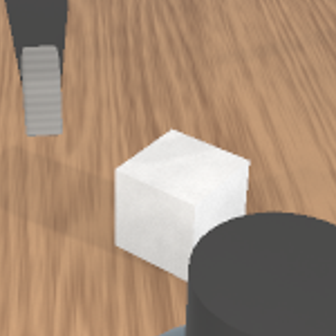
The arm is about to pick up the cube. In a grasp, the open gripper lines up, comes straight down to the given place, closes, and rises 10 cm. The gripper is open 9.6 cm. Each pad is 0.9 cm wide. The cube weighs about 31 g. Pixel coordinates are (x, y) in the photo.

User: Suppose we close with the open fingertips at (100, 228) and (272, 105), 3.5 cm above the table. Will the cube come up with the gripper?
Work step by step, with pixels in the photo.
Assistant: Way in: clear.
Between the pads: nothing. They close 0.3 cm short of it.
Answer: No.
